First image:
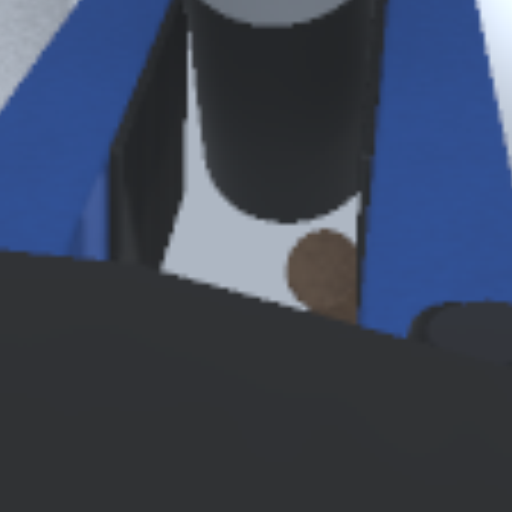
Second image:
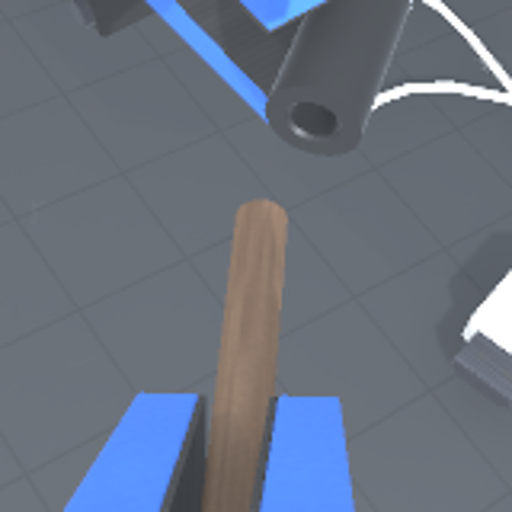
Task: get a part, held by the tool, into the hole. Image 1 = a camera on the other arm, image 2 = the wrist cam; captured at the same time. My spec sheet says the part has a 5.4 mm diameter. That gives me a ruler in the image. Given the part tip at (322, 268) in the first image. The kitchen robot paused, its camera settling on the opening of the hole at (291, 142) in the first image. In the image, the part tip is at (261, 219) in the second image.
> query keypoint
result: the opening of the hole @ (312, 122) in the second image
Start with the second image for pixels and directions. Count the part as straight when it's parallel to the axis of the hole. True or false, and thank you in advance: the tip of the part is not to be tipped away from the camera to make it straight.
True
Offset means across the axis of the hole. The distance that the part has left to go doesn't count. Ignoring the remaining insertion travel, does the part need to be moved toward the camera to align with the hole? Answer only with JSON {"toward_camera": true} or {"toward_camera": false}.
{"toward_camera": false}
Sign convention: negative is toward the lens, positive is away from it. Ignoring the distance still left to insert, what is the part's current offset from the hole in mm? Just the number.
-1.5
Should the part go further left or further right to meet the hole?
right
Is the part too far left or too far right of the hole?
left
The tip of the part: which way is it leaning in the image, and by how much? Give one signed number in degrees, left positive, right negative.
11.7°
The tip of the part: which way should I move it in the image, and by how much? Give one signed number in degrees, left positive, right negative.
-11.7°
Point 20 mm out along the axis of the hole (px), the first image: (300, 289)
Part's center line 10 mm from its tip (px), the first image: (353, 297)
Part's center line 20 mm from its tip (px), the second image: (247, 366)
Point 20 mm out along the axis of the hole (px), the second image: (254, 265)
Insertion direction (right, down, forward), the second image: [0.28, -0.71, 0.64]
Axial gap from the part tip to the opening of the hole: 15.5 mm
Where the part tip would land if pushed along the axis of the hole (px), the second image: (306, 110)
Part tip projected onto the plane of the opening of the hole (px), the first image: (317, 152)
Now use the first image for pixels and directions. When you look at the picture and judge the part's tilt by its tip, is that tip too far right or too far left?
The tip is too far left.
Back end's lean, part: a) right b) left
a
